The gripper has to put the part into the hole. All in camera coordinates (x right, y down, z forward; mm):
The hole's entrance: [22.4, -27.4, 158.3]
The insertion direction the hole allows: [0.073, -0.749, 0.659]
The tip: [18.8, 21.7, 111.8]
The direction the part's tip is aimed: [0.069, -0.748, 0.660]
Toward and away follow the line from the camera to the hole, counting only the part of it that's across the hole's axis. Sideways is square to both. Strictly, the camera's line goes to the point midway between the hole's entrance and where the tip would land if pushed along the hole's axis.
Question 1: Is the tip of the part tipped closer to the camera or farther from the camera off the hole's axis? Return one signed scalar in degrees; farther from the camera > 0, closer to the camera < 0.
0

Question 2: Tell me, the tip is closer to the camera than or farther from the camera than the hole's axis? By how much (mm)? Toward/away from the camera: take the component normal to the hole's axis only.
closer, 2 mm

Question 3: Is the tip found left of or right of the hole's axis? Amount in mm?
right, 2 mm

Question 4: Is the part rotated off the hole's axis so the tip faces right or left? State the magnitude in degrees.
0°
